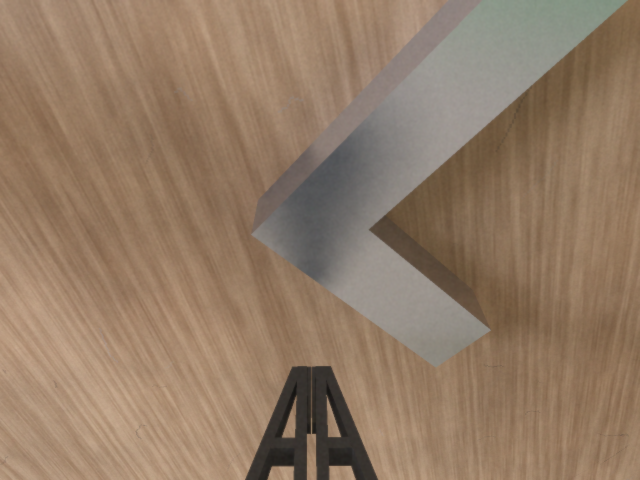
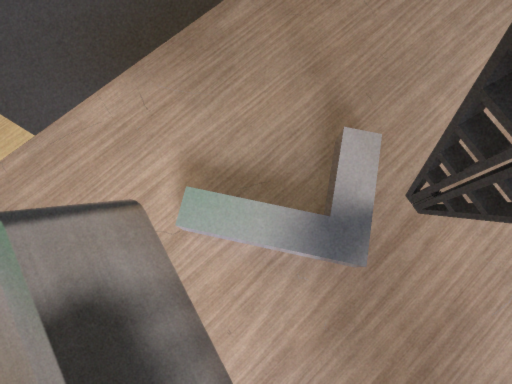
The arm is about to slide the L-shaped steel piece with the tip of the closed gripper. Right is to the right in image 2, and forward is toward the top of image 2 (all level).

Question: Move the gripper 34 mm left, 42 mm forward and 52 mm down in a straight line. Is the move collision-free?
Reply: No.
